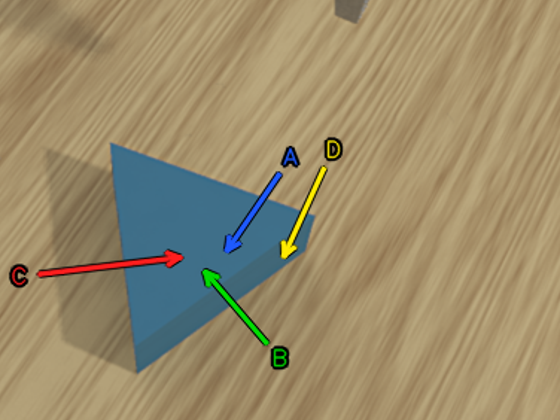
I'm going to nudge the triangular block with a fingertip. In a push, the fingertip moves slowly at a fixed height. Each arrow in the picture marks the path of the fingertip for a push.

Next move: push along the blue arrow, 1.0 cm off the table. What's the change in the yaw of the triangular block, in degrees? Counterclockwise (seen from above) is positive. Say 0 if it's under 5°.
-22
